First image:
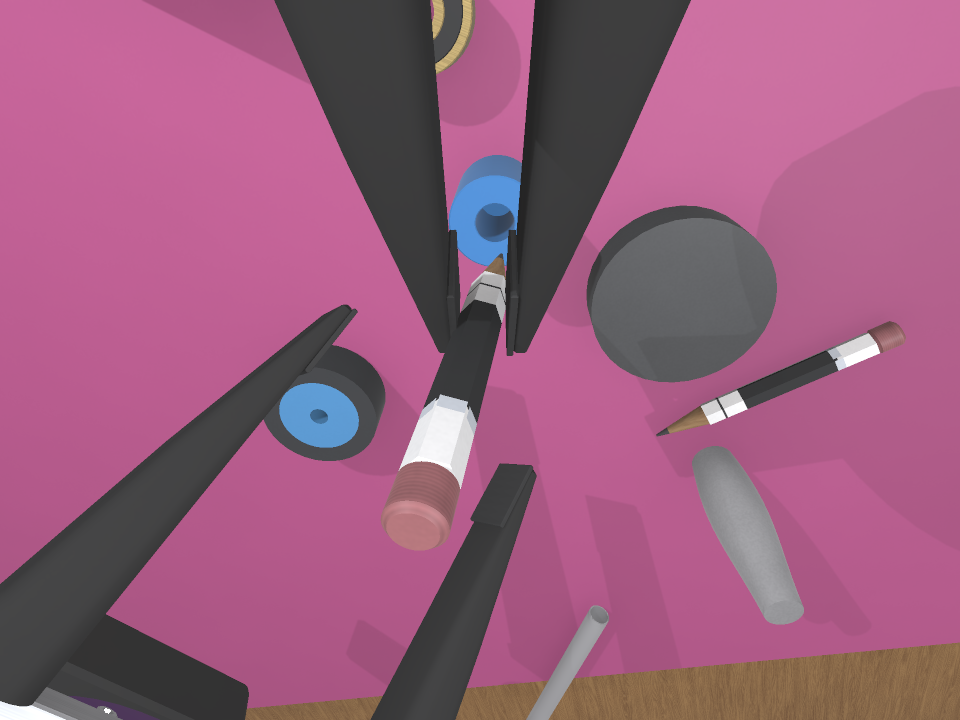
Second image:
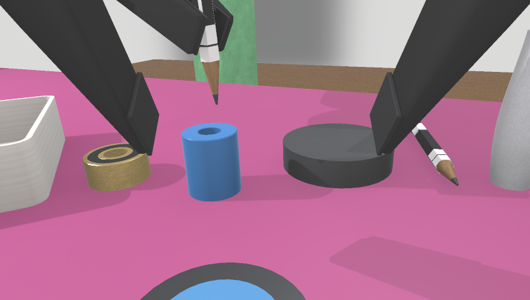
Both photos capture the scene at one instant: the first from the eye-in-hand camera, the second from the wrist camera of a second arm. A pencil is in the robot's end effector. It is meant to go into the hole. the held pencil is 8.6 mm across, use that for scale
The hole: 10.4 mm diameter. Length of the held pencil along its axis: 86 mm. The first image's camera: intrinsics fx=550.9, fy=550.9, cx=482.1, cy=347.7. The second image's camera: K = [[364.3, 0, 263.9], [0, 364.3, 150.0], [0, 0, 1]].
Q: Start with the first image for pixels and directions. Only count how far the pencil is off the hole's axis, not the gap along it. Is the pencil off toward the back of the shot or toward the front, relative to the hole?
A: Toward the back
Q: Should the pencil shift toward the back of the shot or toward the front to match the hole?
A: Toward the front
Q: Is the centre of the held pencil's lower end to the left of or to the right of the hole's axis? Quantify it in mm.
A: right, 2 mm
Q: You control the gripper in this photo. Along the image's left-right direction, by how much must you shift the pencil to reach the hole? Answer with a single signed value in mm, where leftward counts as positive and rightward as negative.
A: +2 mm
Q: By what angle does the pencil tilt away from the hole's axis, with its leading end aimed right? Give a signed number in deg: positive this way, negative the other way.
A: 6
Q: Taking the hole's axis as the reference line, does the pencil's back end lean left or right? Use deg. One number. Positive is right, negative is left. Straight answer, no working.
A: -6
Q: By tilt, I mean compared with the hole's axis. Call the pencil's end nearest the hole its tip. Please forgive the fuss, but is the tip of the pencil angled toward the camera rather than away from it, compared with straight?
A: Yes
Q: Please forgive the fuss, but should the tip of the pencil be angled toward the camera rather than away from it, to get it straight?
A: No
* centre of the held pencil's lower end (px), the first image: (501, 254)
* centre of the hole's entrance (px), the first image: (495, 223)
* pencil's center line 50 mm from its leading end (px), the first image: (465, 365)
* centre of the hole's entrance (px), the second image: (209, 130)
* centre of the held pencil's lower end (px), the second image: (216, 104)
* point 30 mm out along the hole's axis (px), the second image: (202, 61)
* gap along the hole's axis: 12 mm
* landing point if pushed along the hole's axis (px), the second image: (219, 131)
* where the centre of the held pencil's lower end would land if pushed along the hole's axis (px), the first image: (501, 239)
